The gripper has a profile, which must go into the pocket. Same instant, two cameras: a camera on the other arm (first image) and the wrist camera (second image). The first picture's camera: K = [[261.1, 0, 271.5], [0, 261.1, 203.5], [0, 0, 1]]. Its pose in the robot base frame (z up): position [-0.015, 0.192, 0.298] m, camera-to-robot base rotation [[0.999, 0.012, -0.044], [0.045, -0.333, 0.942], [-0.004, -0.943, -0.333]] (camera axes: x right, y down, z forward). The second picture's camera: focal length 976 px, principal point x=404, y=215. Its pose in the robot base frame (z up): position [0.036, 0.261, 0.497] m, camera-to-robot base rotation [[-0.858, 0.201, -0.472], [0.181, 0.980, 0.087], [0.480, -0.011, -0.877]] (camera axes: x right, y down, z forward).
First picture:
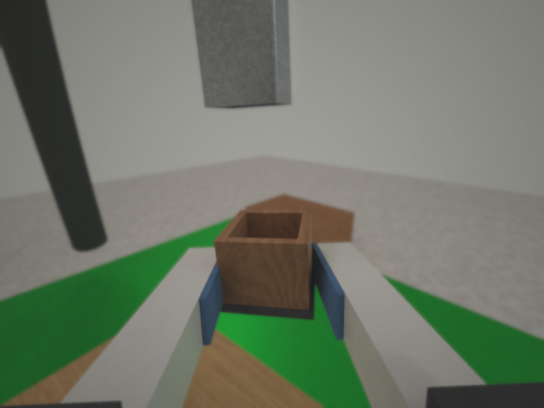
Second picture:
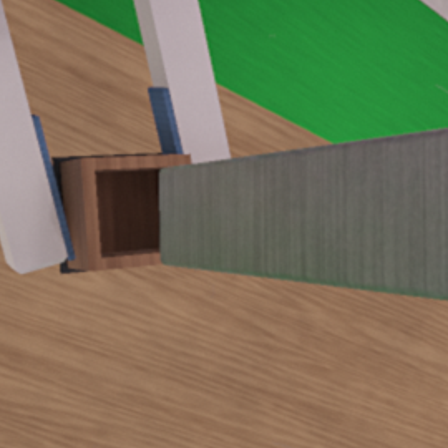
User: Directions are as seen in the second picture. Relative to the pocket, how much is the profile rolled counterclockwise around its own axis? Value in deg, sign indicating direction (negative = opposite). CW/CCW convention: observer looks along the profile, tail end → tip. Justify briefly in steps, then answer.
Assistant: Across its tip, its midline runs from x=206, y=167 to x=207, y=264
Matched to the pocket, that would run from x=203, y=168 to x=210, y=264
So it's rolled about 3° clockwise
So: -3
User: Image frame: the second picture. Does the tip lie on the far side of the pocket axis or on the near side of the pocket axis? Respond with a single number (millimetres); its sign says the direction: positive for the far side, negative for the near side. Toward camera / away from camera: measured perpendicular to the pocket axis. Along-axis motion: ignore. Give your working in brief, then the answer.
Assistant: The second picture: tip at x=207, y=216, pocket at x=141, y=211
The first picture: tip at x=251, y=105, pocket at x=268, y=224
Let g be the gap along the axis, d the offset away from the second picture's camera, and s the offset downward in the second picture
s ≈ 1.3 mm
In the second picture it looks 13.1 mm out along the axis: 0.29 g + 0.96 d - 0.01 s = 13.1
In the first picture it looks 33.6 mm out along the axis: 0.92 g + 0.1 d + 0.37 s = 33.6
Solving: g = 35.7 mm, d = 2.9 mm
So: +2.9
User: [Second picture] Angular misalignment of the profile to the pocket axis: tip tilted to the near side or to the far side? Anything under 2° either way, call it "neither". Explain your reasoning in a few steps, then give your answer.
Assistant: If it were straight, the profile would be seen about 20° from end-on
It's seen about 20° from end-on
Its tail end leans 20 - 20 = 0°
So: neither
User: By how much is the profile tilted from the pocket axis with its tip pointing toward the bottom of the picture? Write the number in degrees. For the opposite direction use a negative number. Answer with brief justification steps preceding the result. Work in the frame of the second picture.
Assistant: Tip at x=207, y=216
50 mm back along its center line: x=315, y=215
If it were straight, that would be at x=315, y=215
The difference has a component of 0.0 px toward the bottom of the picture
At about 6.09 px/mm, that's 0.0 / 6.09 = 0.0 mm
Its tail end leans asin(0.0 / 50) = 0° that way
So: 0
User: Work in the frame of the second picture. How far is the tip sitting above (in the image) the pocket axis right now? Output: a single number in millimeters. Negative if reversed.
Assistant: -1.3
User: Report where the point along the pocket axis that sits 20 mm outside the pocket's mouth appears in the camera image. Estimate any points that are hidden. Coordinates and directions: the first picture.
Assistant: x=264, y=161
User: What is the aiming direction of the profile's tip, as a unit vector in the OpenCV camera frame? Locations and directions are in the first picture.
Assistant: [0.06, 0.95, 0.31]
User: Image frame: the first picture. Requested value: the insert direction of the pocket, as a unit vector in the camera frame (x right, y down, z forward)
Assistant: [0.06, 0.95, 0.31]
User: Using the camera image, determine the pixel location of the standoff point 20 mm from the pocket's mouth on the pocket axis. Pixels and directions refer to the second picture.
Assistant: x=168, y=210
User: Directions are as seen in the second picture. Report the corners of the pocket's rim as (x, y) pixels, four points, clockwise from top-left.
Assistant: x=94, y=169, x=180, y=166, x=186, y=250, x=101, y=258
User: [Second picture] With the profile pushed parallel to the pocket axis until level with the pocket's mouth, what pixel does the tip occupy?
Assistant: x=153, y=216
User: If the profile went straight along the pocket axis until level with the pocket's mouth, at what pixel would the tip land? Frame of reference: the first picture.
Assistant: x=260, y=222
